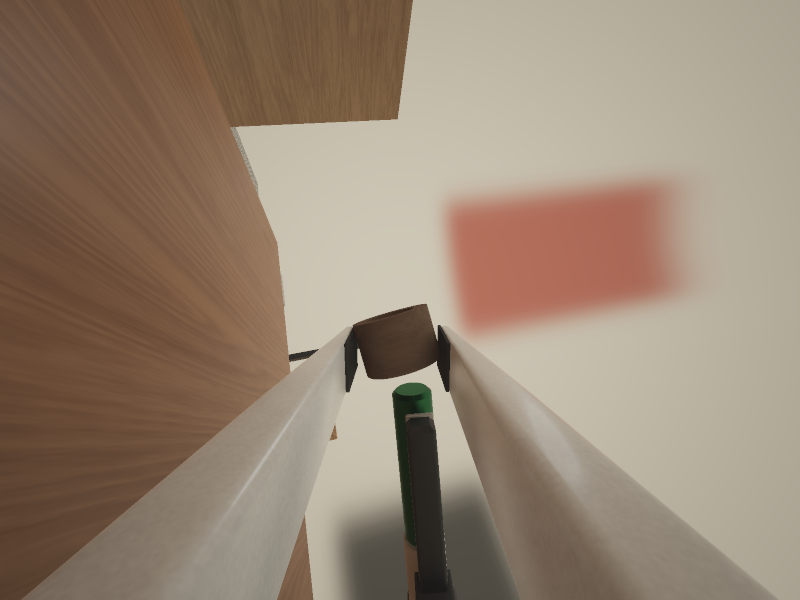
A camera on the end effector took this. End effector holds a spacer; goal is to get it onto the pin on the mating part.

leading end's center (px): [404, 364]
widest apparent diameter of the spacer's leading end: 77 px
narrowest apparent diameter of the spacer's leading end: 18 px
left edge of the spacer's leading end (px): [367, 375]
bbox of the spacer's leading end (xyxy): [367, 351, 441, 379]
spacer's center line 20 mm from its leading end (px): [390, 317]
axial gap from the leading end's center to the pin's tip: 12.4 mm
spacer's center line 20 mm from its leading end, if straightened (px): [399, 315]
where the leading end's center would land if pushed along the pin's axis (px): [406, 394]
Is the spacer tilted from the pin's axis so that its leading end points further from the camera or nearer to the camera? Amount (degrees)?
nearer, 5°
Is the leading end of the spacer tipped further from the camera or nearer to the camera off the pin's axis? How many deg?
nearer, 5°
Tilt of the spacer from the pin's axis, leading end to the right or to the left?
right
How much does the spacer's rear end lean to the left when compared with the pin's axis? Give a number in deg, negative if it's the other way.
11
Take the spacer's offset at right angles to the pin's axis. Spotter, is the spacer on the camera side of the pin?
Yes
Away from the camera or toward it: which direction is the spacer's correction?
Away from the camera.
